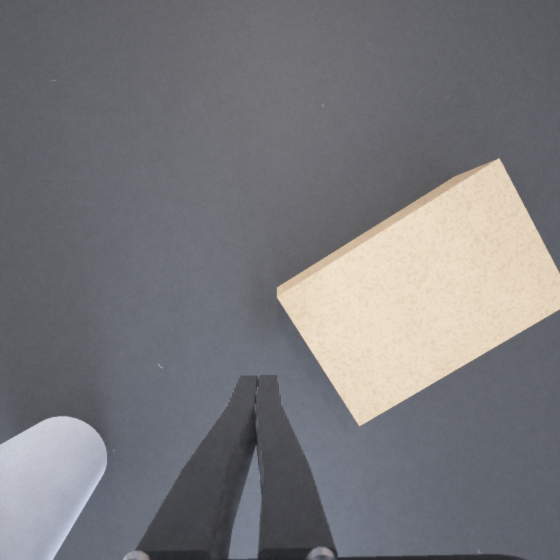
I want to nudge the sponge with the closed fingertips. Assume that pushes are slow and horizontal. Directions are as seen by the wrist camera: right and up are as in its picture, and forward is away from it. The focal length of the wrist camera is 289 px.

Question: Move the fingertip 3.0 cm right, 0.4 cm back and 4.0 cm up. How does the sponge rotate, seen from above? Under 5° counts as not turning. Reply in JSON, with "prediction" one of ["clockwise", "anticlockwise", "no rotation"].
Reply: {"prediction": "clockwise"}
